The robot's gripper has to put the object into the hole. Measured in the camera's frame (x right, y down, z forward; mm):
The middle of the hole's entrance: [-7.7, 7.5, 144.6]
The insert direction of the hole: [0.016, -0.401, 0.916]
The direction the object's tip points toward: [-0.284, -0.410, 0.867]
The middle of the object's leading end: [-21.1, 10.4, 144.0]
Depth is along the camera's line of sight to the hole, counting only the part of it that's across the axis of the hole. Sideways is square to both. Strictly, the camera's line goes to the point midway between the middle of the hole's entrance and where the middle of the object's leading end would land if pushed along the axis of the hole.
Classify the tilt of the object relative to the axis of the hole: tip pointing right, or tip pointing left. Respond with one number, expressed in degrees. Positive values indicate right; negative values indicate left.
-17
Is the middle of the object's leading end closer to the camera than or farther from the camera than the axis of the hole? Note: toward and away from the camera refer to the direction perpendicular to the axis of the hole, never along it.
Farther
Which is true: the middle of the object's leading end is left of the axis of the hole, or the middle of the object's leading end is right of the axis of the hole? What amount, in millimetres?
12.3 mm left
